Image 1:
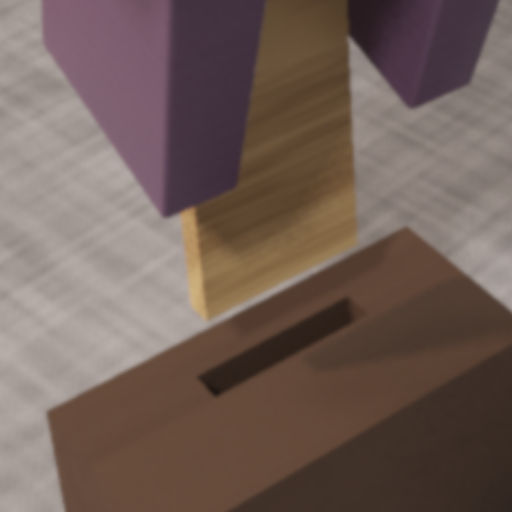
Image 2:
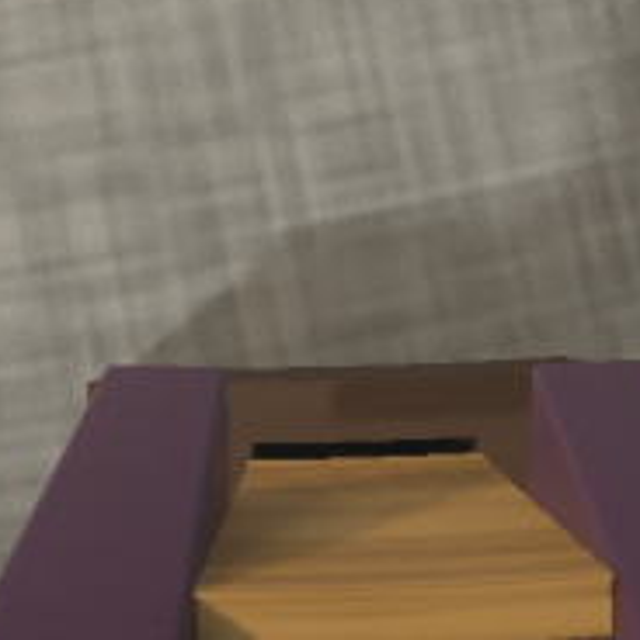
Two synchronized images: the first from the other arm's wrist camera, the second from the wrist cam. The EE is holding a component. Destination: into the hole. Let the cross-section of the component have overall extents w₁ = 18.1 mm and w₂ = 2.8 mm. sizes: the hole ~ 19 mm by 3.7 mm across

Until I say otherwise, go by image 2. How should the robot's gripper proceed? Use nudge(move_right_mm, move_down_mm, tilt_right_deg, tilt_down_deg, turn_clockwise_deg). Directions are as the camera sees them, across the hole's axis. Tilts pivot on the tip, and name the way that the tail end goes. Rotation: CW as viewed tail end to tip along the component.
nudge(0.3, 0.0, 0, 0, 0)
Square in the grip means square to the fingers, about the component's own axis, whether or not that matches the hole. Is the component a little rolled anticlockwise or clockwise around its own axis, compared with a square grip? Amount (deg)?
Anticlockwise, 1°
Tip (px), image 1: (276, 276)
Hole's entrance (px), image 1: (284, 344)
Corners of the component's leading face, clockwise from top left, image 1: (191, 307), (341, 232), (357, 245), (206, 323)
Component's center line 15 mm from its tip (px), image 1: (267, 156)
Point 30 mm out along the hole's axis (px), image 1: (265, 108)
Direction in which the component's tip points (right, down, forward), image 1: [0.00, 0.85, 0.53]
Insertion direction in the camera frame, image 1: [0.00, 0.85, 0.52]
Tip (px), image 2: (365, 475)
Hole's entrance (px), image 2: (365, 462)
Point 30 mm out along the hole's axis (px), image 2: (379, 510)
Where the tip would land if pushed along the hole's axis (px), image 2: (361, 462)
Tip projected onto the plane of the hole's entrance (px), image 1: (282, 346)
